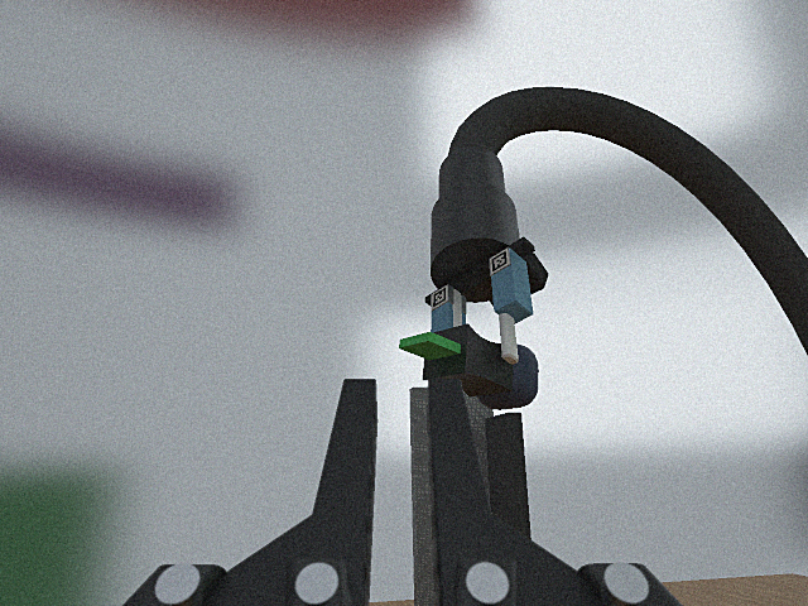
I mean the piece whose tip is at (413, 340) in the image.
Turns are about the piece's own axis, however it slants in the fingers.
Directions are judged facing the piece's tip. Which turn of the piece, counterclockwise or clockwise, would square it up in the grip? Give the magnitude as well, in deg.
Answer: 16° counterclockwise

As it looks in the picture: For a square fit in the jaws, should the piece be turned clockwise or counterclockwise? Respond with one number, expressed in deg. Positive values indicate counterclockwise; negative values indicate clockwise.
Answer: 16
